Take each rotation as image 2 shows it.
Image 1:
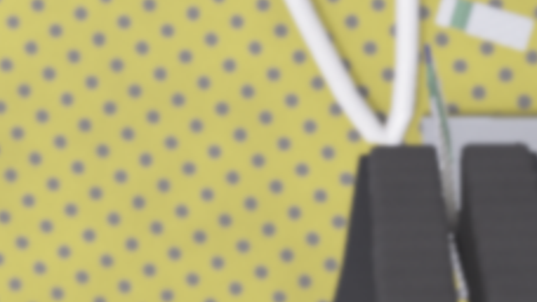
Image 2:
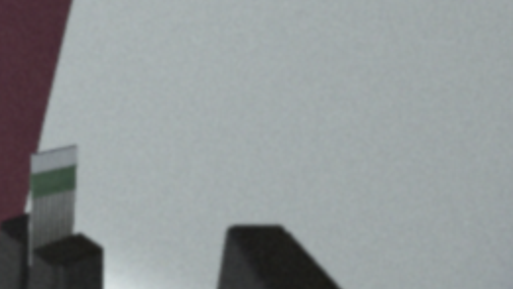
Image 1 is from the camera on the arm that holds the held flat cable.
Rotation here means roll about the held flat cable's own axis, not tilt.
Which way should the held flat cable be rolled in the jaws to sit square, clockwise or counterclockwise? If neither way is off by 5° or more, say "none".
counterclockwise

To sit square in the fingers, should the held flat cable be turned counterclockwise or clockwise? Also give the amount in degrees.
13° counterclockwise
